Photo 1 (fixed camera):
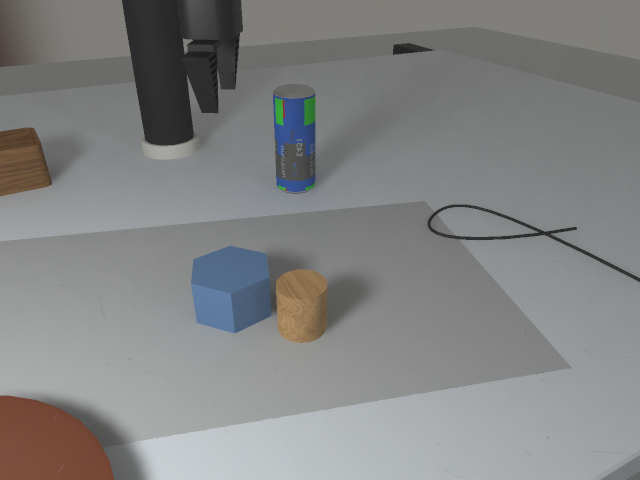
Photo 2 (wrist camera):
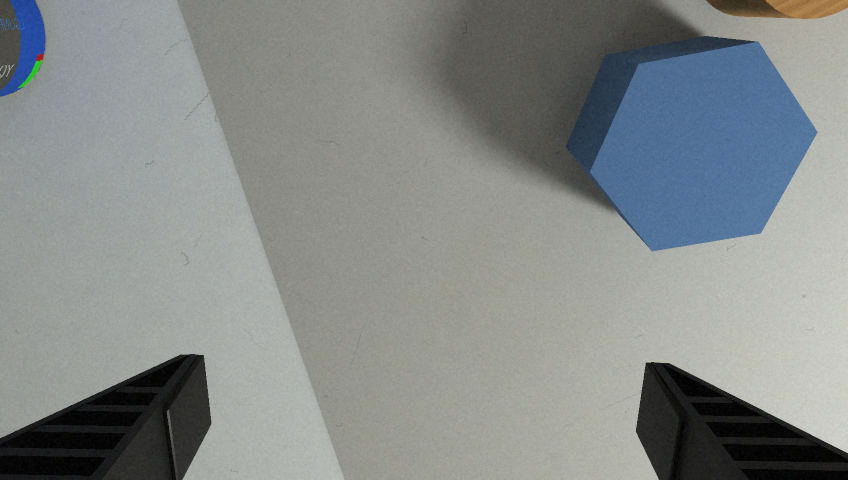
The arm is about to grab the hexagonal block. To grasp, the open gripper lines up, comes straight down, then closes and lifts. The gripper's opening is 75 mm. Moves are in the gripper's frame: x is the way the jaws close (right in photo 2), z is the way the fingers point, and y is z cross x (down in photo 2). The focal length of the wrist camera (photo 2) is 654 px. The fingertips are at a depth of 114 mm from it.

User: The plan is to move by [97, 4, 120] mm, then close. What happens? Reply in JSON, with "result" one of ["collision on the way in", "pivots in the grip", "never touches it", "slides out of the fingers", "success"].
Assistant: {"result": "never touches it"}
